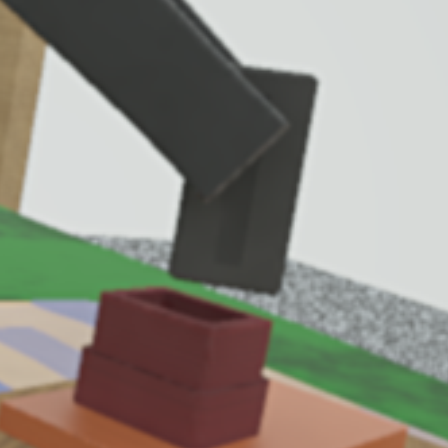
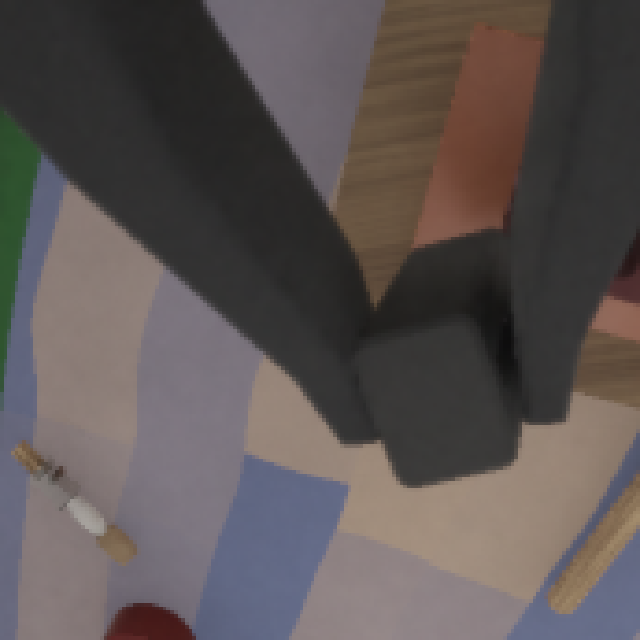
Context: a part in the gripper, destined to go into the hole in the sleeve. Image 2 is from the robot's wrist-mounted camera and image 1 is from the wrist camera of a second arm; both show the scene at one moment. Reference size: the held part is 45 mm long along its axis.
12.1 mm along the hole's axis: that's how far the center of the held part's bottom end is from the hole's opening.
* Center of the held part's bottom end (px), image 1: (224, 279)
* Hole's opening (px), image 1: (186, 305)
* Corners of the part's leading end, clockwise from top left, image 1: (175, 263), (275, 280), (276, 297), (170, 279)
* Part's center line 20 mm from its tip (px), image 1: (239, 187)
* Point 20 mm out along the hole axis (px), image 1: (202, 223)
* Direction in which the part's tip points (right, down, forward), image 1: [-0.12, 0.97, 0.20]
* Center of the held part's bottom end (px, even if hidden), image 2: (472, 297)
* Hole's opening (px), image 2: (603, 208)
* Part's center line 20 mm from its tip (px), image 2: (457, 339)
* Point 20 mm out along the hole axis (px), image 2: (609, 237)
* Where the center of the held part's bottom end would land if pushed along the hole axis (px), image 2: (477, 275)
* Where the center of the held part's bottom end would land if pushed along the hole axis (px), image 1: (213, 334)

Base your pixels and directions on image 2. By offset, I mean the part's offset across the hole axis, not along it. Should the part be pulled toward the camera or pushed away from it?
pulled

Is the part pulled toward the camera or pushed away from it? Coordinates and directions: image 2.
pushed

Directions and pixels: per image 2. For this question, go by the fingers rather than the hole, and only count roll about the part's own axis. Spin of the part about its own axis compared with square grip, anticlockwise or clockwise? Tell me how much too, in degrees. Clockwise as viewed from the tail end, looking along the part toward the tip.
10.9° anticlockwise

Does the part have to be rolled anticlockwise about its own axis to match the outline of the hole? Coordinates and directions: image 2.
No

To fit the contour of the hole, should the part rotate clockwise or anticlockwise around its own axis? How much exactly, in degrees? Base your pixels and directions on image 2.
31.0° clockwise
